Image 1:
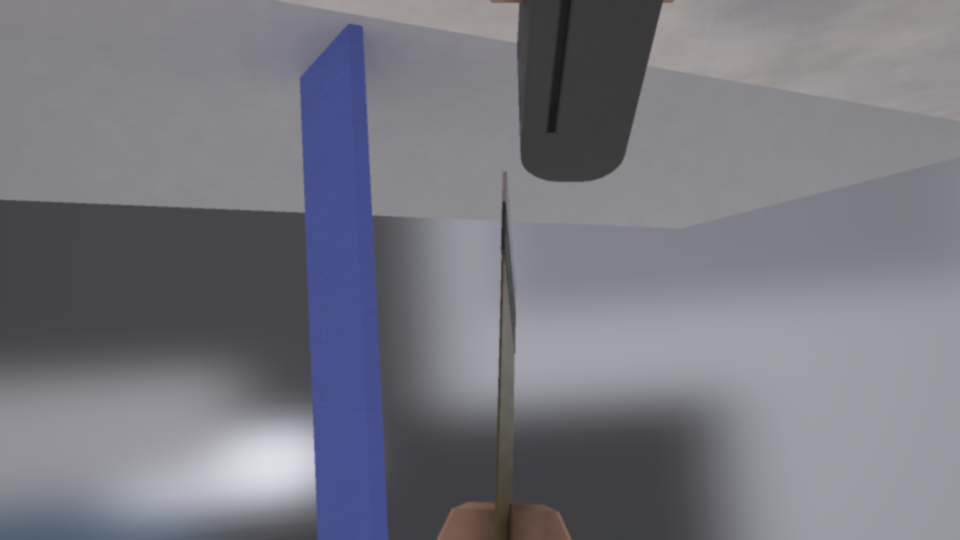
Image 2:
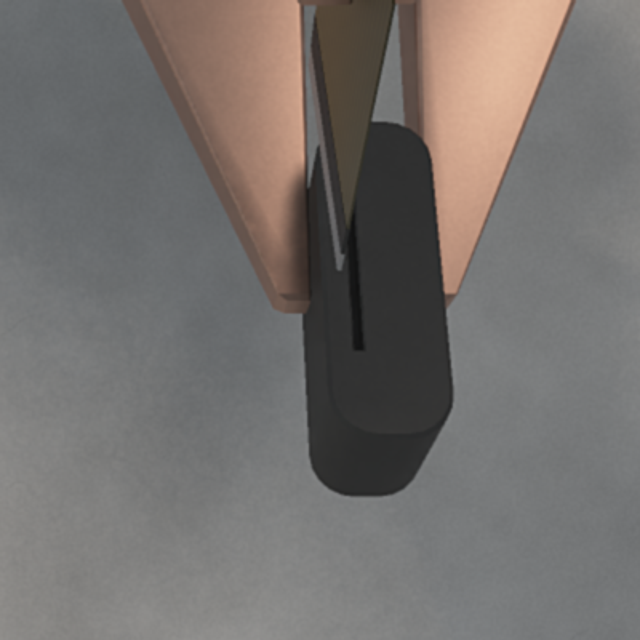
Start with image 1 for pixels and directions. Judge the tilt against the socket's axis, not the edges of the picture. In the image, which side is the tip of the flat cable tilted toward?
Right
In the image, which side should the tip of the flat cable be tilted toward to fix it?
Left
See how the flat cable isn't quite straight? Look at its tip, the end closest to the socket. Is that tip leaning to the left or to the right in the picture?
Right
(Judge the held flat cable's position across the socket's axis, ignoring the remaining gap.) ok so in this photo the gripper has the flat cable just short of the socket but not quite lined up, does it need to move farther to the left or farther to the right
farther to the right
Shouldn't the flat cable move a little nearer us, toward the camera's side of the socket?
Yes
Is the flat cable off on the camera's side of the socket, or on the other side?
the other side
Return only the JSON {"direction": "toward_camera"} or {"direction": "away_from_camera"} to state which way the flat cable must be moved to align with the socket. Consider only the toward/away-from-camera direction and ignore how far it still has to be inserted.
{"direction": "toward_camera"}
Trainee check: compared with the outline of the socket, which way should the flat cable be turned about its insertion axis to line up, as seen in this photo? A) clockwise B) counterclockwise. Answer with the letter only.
A
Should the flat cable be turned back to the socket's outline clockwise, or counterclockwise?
clockwise
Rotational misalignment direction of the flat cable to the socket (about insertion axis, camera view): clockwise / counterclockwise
counterclockwise
